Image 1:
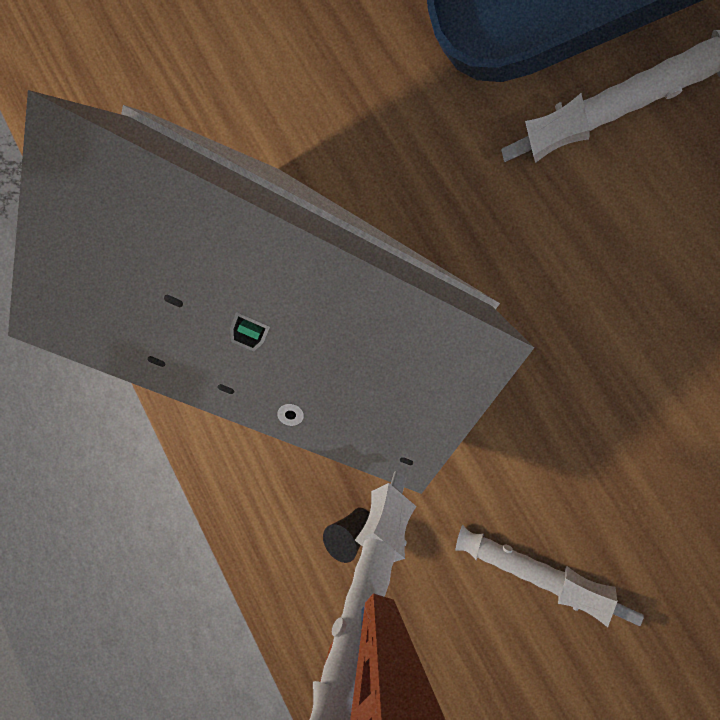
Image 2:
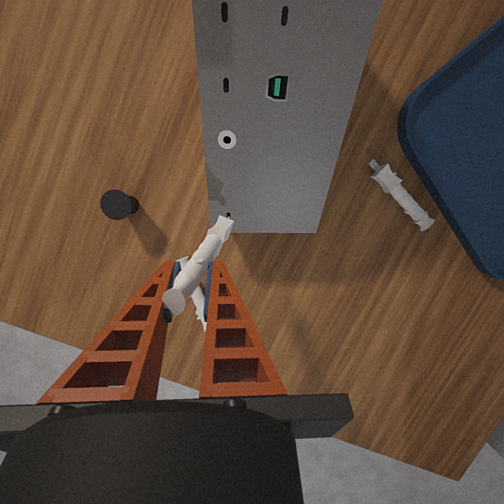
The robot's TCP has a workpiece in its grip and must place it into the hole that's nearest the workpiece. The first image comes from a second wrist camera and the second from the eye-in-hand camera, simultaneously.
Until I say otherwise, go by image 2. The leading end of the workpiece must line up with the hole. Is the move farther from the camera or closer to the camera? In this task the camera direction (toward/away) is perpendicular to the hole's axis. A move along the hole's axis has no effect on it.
Farther
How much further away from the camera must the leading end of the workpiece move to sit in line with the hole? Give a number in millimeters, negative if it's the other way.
+3.8
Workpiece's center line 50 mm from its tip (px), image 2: (195, 270)
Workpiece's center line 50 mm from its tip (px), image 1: (353, 642)
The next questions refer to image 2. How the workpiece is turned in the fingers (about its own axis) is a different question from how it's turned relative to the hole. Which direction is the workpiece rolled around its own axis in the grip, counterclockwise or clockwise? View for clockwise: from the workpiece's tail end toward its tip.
Clockwise
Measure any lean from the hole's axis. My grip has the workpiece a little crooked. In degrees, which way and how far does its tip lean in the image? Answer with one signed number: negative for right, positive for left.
-15°
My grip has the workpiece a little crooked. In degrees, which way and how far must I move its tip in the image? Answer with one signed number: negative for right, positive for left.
15°
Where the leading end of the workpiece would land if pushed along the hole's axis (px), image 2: (228, 210)
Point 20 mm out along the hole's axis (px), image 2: (227, 238)
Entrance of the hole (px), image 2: (228, 216)
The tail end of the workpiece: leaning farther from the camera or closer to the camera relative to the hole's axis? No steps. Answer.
Closer
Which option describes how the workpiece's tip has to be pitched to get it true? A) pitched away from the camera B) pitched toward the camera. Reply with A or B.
B
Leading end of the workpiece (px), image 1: (400, 475)
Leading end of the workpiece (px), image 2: (228, 220)
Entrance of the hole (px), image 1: (406, 461)
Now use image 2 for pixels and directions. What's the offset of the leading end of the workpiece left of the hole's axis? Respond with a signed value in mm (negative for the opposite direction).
0.0
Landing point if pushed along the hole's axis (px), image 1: (397, 457)
